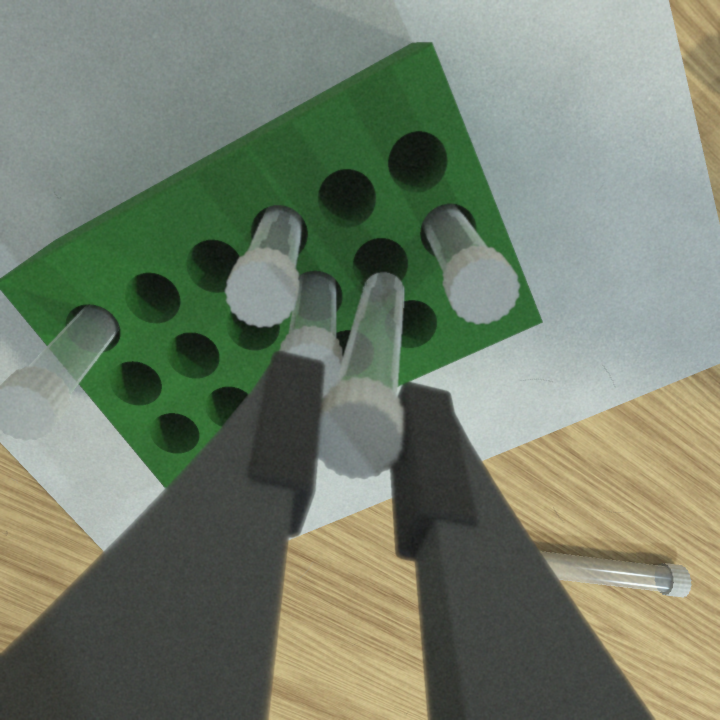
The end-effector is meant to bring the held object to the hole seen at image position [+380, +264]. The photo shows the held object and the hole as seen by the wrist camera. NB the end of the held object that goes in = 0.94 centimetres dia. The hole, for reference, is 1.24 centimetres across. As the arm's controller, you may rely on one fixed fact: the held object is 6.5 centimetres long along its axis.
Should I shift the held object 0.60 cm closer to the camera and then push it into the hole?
Not yet. Swing the held object's tail end 6° right and 5° farther from the camera, pivoting on its tip. Then make that move, and push it straight in.
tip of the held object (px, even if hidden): (383, 291)
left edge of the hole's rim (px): (353, 270)
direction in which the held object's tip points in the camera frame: [0.09, -0.39, 0.92]
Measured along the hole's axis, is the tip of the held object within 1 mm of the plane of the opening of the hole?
yes
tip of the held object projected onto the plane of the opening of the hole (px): (383, 289)
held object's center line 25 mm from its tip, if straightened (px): (393, 338)
